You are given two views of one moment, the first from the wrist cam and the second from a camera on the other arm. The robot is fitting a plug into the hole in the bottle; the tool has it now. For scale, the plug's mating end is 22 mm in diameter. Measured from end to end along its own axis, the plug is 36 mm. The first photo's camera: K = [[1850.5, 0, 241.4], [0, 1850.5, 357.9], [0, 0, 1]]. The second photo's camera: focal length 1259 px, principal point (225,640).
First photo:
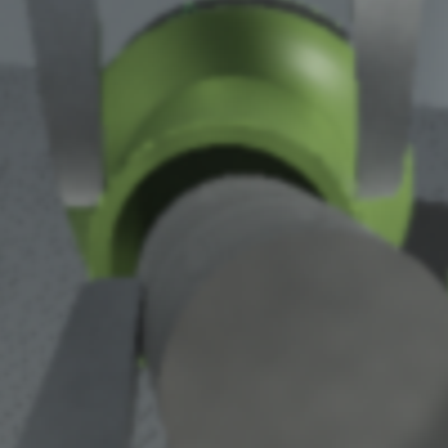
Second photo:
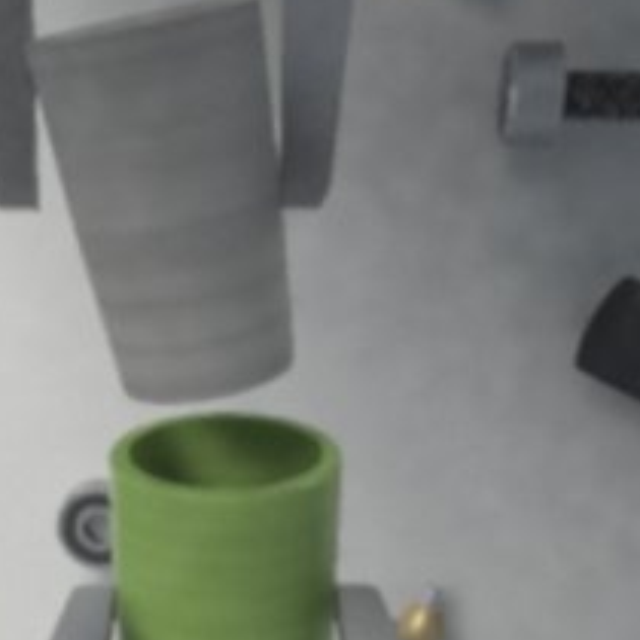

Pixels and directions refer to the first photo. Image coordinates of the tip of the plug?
(242,281)

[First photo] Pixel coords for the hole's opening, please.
(225,259)

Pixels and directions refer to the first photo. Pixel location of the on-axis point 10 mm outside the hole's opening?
(222,282)

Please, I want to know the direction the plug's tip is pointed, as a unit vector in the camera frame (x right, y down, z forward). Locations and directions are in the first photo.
[-0.15, -0.26, 0.95]

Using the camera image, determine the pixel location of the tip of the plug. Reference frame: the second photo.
(208,372)

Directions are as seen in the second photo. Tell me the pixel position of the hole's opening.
(225,450)

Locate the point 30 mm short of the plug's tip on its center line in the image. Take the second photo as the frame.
(153,82)

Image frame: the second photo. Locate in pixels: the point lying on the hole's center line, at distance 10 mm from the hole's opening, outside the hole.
(225,365)

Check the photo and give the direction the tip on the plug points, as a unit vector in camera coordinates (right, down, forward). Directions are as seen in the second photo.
[0.18, 0.86, 0.48]

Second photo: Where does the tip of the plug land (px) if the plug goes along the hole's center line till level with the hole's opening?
(209,450)

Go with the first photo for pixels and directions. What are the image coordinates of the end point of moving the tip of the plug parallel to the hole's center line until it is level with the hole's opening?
(245,260)

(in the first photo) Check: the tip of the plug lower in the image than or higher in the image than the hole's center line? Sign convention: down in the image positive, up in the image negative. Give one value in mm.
0.0

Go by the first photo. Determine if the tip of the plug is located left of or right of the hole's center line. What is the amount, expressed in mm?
right, 1.8 mm

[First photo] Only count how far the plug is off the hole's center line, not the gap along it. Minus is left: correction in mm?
-1.8 mm

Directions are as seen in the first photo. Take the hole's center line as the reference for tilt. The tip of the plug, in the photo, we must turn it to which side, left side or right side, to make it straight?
right

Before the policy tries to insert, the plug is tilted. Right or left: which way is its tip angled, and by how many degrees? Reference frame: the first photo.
Left, 10.3 degrees

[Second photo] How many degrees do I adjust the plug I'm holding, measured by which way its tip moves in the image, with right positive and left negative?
-10.2°
